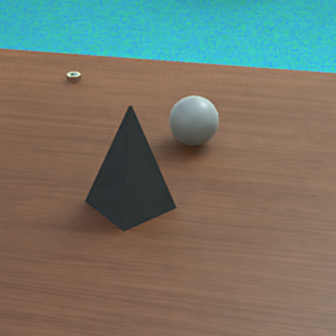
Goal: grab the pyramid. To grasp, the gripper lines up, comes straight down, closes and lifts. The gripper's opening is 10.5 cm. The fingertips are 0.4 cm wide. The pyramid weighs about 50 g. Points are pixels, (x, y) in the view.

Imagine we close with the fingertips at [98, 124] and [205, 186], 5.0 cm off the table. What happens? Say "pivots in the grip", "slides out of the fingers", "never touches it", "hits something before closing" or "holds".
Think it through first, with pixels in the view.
Way in: clear.
The fingers overlap it by 2.6 cm from their tips.
Width at the pads: 1.6 cm
Once gripped, the pads press on it about 15° from head-on.
Weight: about 50 g
Center of mass: [130, 180], 0.1 cm horizontally from the middle of where it's gripped
The pads can hold that.
Answer: holds
